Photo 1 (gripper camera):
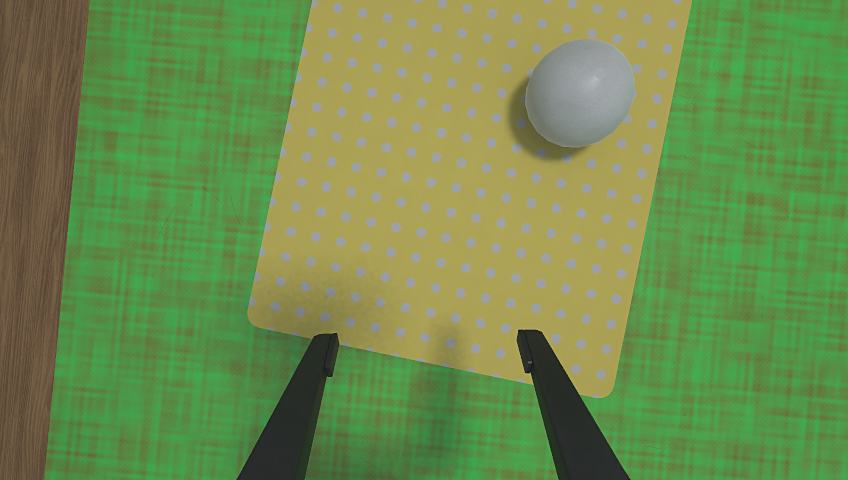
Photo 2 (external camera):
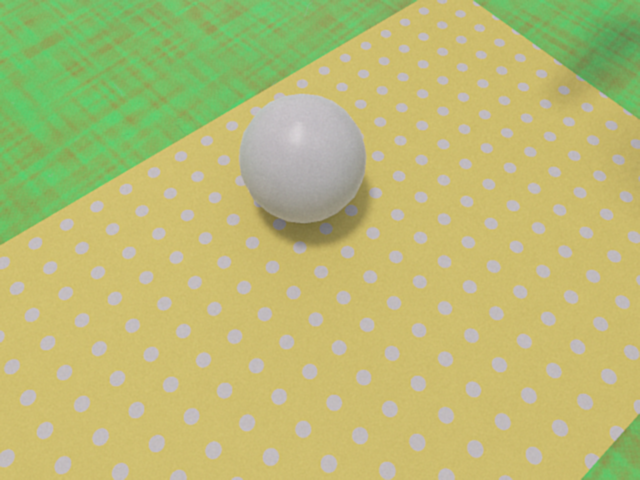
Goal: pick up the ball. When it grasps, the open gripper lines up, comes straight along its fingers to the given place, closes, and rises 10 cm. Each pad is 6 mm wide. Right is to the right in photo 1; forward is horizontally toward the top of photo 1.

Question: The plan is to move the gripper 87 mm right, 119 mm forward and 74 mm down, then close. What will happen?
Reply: It's held firmly, and lifts cleanly.

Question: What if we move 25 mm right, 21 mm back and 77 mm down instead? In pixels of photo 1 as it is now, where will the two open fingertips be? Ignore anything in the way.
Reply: (411, 341) and (528, 338)

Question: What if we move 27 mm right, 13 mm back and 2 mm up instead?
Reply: (410, 373) and (591, 369)

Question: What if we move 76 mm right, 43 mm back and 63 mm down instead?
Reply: (507, 390) and (633, 388)

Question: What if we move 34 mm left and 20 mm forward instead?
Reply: (248, 285) and (426, 281)

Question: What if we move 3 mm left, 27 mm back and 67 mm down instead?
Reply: (359, 357) and (482, 354)

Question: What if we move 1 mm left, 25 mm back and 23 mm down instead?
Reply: (348, 382) and (503, 379)

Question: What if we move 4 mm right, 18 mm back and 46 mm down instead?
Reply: (368, 351) and (504, 348)

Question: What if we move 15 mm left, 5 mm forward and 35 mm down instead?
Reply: (323, 309) and (467, 306)
